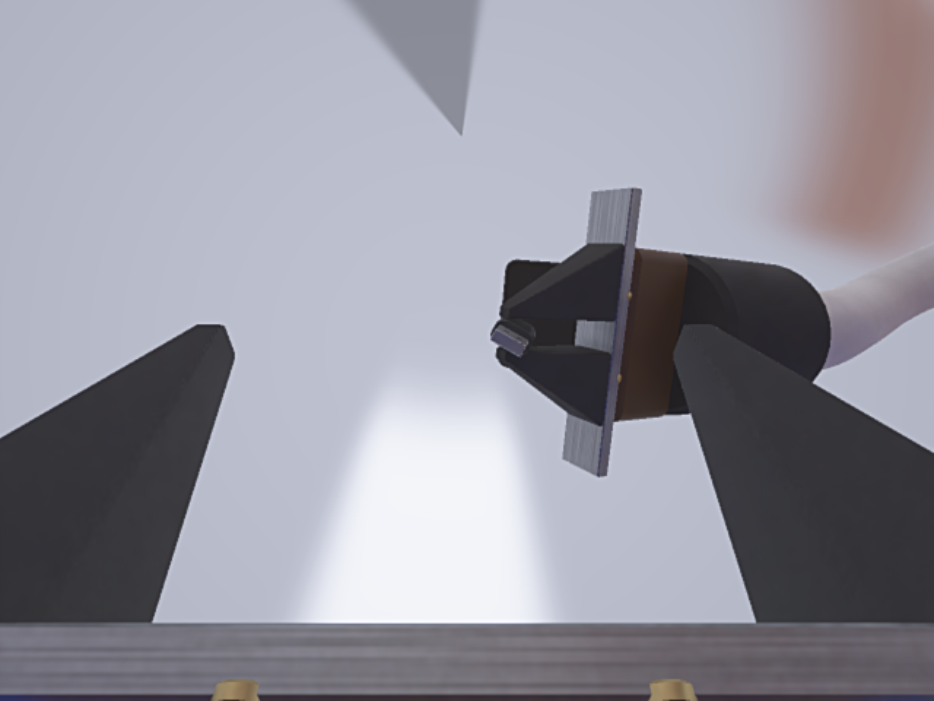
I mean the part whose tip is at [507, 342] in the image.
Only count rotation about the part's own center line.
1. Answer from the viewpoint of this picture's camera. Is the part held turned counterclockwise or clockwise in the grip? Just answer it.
Clockwise

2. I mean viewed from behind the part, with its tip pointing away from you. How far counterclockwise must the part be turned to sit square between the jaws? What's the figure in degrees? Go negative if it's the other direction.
-23.7

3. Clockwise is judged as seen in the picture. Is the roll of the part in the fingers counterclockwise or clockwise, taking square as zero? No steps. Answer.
Clockwise
